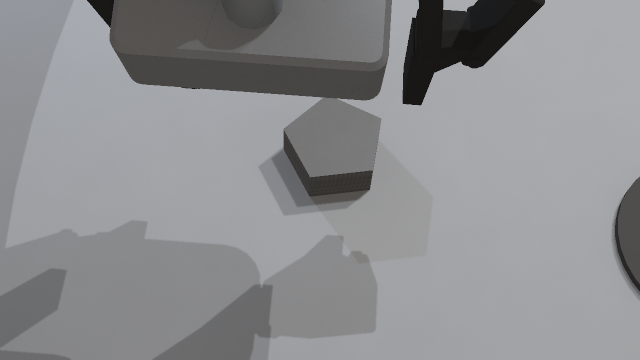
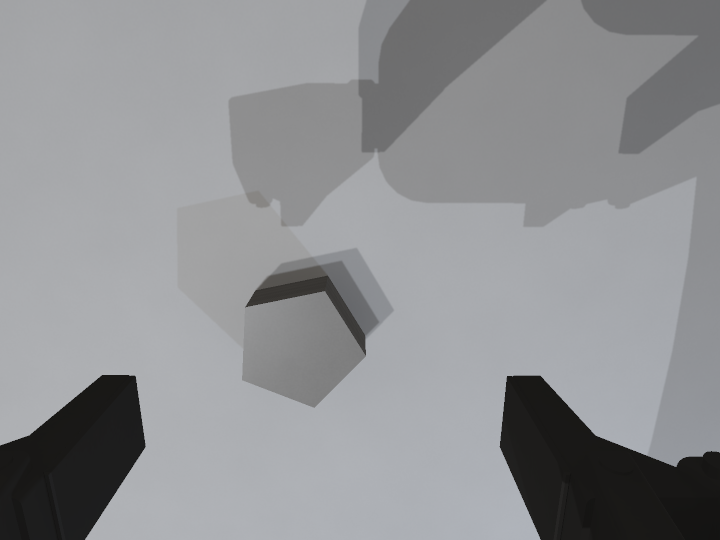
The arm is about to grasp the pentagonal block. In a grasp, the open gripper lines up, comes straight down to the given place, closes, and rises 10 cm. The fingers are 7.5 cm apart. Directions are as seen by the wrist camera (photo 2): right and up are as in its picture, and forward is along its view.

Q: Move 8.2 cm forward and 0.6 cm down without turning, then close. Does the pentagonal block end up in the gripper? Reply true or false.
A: true

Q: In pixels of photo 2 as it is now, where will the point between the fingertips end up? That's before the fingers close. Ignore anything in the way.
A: (338, 363)
